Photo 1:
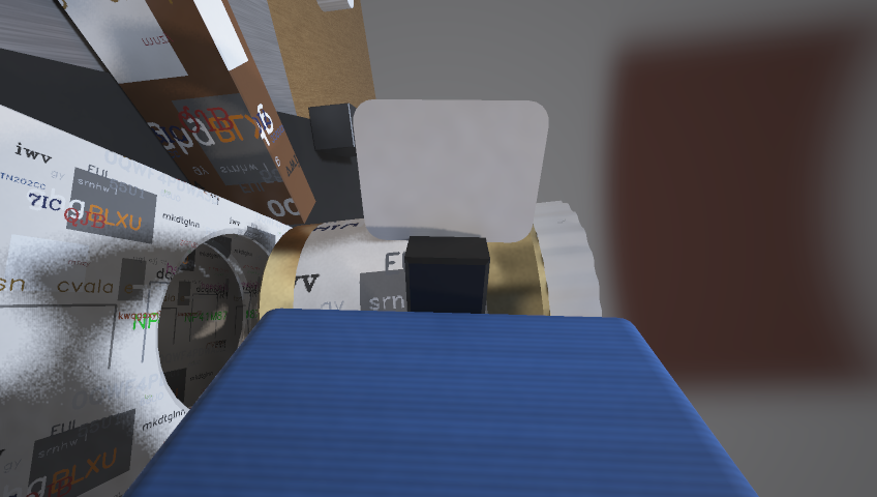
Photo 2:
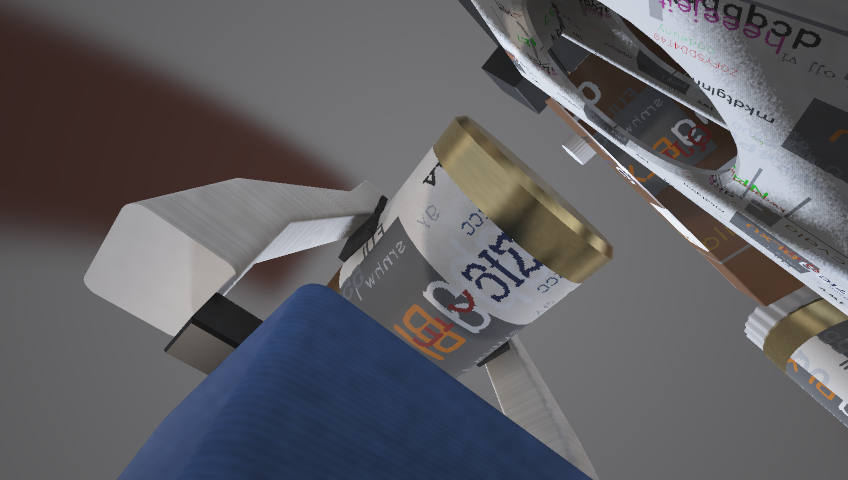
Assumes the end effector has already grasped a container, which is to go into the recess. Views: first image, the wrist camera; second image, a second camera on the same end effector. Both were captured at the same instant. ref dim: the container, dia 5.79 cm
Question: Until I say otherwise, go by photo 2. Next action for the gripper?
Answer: Move the container 3.4 mm up in the image. Then slide it straight in.
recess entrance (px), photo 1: [243, 319]
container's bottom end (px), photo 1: [308, 307]
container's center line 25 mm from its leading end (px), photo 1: [377, 301]
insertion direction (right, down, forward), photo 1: [-0.99, 0.07, 0.08]
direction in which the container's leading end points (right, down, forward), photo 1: [-0.99, 0.10, 0.09]
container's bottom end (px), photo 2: [537, 178]
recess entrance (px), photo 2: [607, 92]
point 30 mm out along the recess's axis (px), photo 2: [517, 181]
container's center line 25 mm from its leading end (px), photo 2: [478, 238]
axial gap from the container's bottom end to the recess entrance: 25.6 mm
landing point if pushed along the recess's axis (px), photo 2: [616, 102]
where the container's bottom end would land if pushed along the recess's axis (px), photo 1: [239, 311]

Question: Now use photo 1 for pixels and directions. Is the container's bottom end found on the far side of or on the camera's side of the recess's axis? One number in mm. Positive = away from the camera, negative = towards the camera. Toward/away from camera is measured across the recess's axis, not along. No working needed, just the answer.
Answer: -2.4

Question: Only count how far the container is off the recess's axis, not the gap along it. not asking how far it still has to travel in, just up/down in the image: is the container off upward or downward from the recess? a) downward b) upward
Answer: b
